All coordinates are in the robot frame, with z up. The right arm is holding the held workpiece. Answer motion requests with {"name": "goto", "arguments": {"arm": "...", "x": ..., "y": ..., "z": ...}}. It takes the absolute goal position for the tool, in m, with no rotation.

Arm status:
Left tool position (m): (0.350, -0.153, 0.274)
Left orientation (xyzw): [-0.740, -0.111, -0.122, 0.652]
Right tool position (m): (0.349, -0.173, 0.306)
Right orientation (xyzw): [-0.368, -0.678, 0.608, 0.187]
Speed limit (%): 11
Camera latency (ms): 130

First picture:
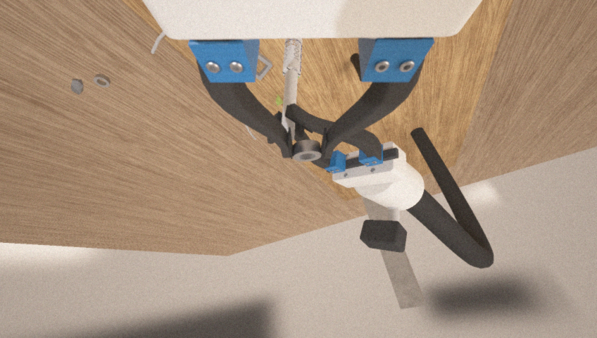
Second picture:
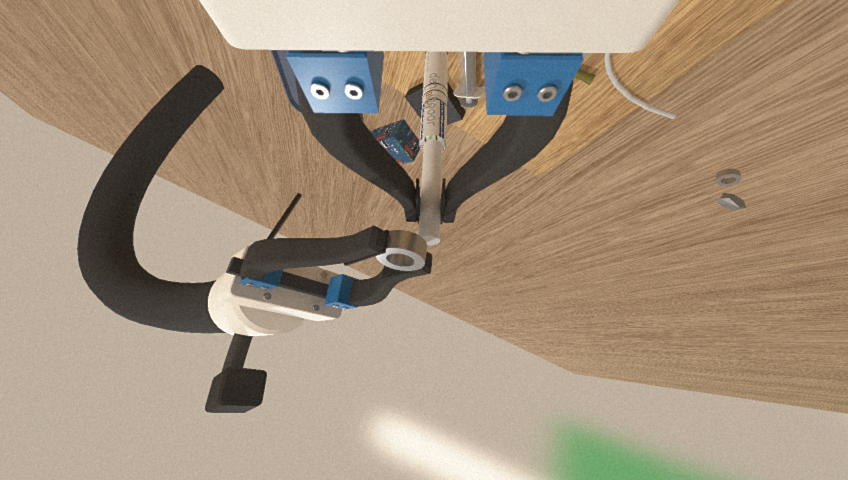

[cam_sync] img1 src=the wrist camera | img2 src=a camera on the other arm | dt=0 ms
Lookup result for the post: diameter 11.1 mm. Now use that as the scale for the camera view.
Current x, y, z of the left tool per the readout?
(0.350, -0.153, 0.274)
